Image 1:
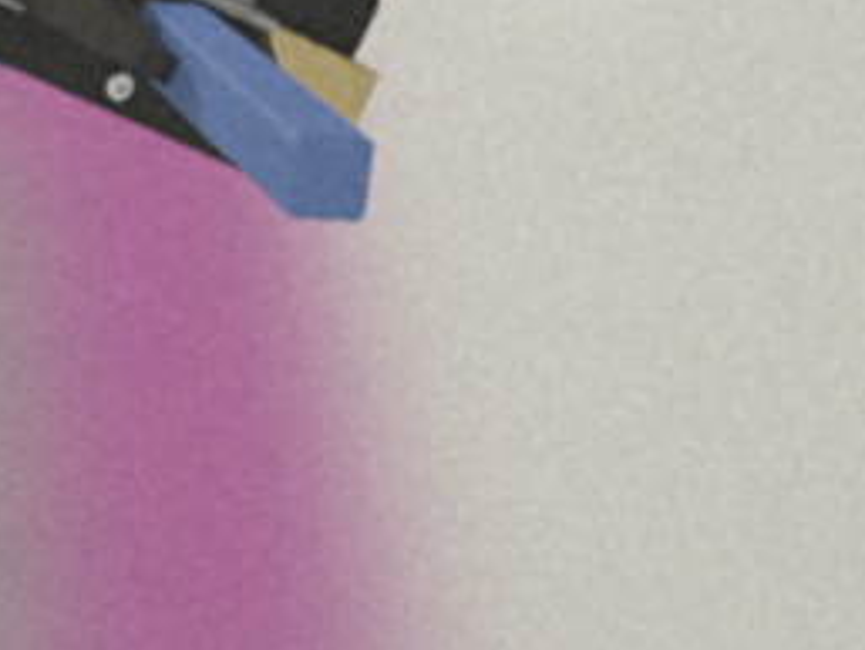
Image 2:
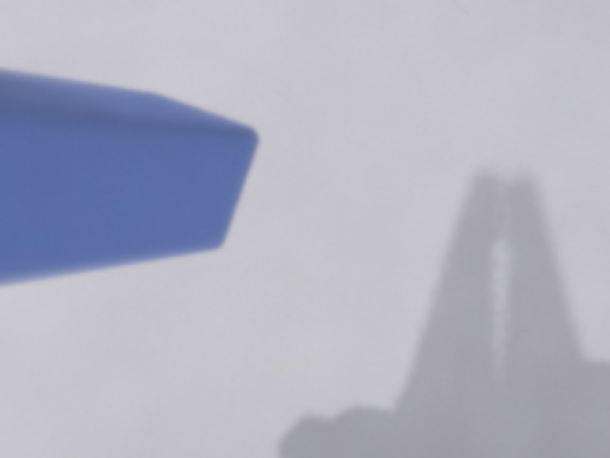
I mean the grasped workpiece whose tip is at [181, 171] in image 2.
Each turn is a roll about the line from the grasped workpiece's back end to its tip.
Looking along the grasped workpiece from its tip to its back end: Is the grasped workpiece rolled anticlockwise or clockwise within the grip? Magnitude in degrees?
anticlockwise, 19.5°

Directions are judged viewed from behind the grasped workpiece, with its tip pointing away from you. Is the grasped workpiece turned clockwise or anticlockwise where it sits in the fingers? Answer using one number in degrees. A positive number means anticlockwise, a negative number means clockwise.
-19.5

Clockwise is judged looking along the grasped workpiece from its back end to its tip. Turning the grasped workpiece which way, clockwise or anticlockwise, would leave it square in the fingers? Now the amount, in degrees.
anticlockwise, 19.5°

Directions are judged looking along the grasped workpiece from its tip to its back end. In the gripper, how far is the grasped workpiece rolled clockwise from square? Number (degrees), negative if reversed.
-19.5

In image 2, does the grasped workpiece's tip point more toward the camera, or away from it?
away
